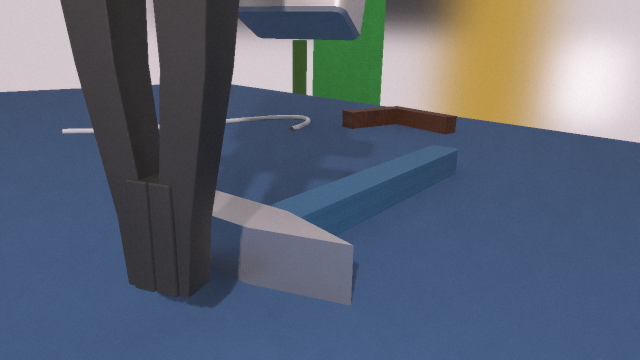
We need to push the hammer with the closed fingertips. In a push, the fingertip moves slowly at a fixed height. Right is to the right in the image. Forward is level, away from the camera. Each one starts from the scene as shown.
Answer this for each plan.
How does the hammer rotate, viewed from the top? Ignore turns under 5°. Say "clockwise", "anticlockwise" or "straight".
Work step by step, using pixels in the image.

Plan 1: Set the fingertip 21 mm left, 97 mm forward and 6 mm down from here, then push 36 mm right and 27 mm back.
Center of mass: (264, 228)
Path: (186, 201) to (248, 222)
The line of the push goes through the center of mass.
That leaves almost no lever to turn it.
Answer: straight

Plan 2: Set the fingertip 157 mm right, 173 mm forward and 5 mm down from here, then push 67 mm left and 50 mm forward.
Center of mass: (264, 228)
Path: (481, 169) to (374, 151)
Looking along the push, its line passes 168 mm right of the center of mass.
Pushing on the right turns it counterclockwise.
Answer: anticlockwise

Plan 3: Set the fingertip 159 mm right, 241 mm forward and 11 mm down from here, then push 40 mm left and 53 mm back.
Center of mass: (264, 228)
Path: (455, 154) to (419, 170)
Looking along the push, its line passes 1 mm left of the center of mass.
That leaves almost no lever to turn it.
Answer: straight
